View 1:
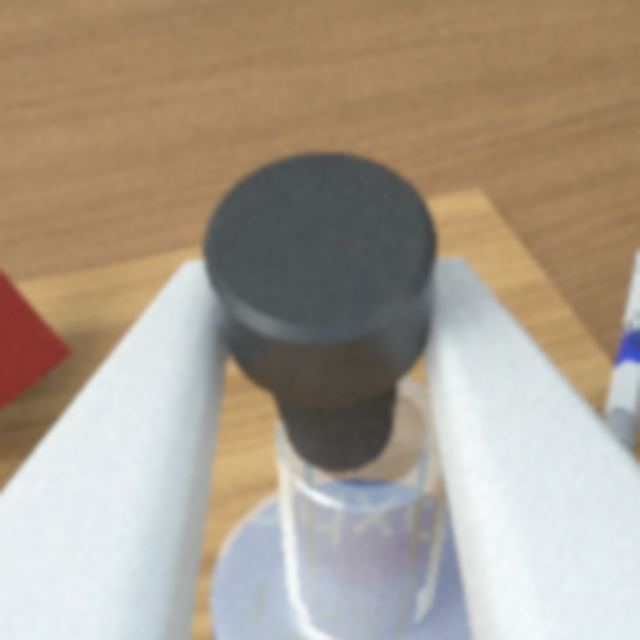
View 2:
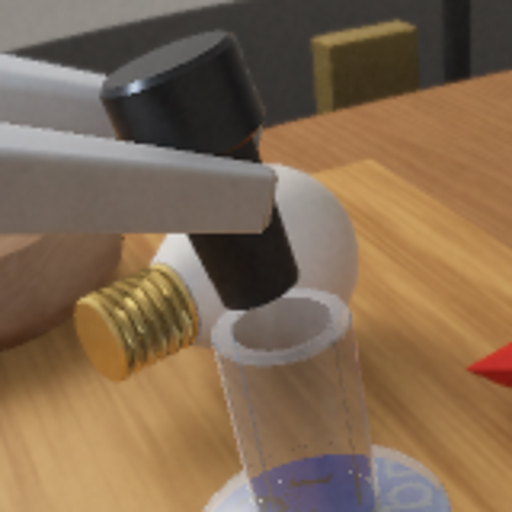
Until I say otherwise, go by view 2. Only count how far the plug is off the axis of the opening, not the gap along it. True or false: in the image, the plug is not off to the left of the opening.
False
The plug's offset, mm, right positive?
-1.9 mm
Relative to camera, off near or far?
Far
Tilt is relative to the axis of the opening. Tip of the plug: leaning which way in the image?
Right
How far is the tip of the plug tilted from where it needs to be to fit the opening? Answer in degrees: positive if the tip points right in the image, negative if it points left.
+11°
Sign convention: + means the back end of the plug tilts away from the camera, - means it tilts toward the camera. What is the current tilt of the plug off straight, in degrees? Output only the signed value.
+3
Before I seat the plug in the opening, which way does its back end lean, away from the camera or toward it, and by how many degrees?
Away from the camera, by 3 degrees.
